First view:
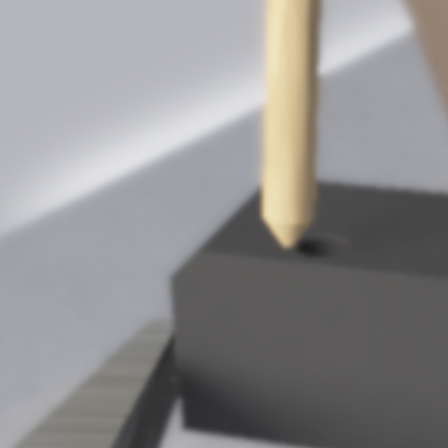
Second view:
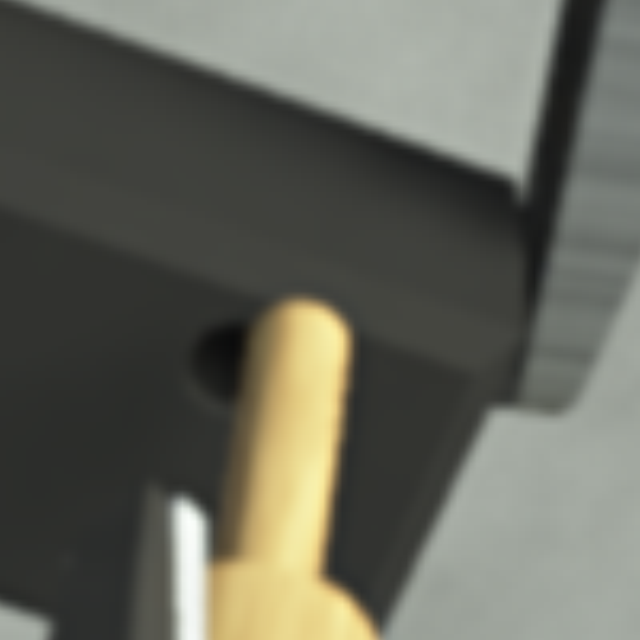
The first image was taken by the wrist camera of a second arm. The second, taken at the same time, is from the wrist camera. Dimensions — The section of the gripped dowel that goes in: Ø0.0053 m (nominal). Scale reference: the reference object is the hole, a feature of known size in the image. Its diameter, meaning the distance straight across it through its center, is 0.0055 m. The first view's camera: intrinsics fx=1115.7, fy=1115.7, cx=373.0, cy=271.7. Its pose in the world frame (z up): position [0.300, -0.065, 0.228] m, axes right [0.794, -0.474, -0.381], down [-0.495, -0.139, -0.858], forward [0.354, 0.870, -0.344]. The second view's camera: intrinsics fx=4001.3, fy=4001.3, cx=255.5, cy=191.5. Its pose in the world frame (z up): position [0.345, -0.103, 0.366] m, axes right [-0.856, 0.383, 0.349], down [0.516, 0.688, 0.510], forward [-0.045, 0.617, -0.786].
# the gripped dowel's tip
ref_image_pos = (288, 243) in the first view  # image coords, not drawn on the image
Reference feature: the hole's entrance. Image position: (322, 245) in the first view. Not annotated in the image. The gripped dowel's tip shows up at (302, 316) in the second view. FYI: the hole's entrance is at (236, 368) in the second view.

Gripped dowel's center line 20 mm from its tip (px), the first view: (293, 53)
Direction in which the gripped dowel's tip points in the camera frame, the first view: [-0.06, 0.91, 0.40]
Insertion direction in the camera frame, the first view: [0.00, 0.90, 0.43]
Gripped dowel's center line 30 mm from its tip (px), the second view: (258, 618)
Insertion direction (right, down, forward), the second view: [0.03, -0.46, 0.89]
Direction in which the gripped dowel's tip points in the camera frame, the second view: [0.08, -0.47, 0.88]
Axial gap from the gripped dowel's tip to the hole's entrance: 2.6 mm
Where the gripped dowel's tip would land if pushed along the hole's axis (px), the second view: (303, 294)
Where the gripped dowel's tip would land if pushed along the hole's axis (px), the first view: (289, 265)
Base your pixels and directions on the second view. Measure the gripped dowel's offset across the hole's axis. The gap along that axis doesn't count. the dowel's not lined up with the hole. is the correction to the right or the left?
to the left
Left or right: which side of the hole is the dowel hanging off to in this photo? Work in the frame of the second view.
right
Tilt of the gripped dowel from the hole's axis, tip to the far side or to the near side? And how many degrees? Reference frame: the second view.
Near side, 1 degree
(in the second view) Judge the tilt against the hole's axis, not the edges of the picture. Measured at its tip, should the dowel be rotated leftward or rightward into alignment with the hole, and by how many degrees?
Leftward, 3°
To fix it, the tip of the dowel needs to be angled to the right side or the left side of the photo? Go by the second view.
It needs to be angled to the left side.
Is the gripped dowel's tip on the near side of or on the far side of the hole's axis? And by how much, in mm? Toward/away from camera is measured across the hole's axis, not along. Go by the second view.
Near side, 5.0 mm
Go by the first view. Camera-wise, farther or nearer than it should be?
Nearer
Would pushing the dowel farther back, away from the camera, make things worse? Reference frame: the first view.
No
